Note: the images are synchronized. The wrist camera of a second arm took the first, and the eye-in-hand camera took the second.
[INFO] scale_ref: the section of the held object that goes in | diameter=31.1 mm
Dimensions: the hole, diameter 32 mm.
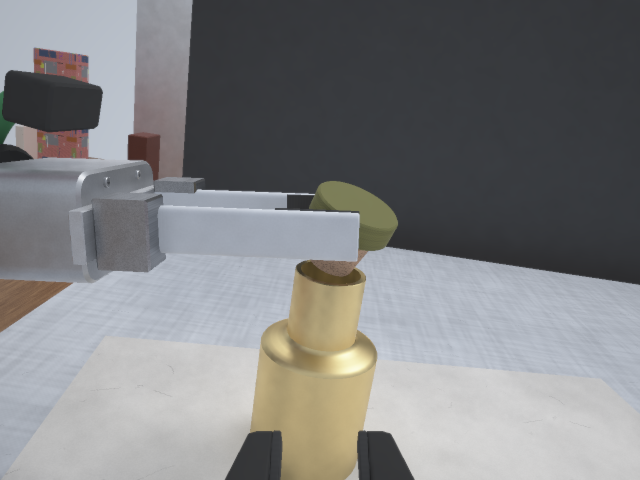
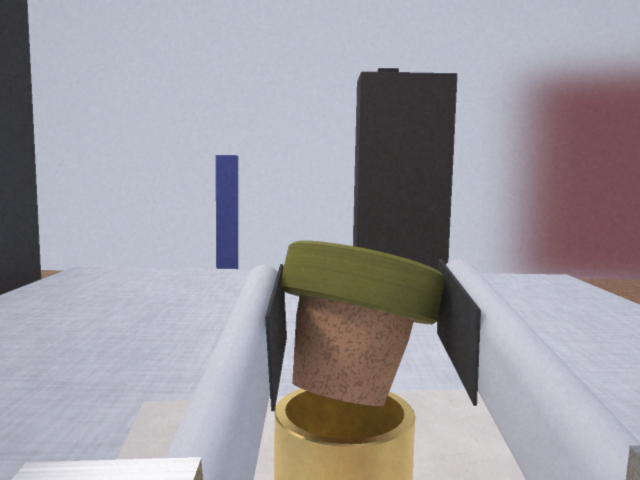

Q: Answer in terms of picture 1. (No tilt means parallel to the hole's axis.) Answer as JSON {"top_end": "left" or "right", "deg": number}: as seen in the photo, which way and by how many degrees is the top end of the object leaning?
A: {"top_end": "right", "deg": 16}
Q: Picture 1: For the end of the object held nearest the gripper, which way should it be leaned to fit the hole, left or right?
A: left
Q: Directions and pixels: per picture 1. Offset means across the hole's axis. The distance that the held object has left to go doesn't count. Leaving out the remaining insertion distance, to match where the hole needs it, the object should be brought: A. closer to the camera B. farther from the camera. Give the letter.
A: A
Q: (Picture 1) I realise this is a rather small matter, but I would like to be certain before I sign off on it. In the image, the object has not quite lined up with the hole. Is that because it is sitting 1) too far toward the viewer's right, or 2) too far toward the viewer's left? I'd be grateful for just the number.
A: 2
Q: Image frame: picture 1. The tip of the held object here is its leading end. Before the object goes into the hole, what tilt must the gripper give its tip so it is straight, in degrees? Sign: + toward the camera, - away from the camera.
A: +12°
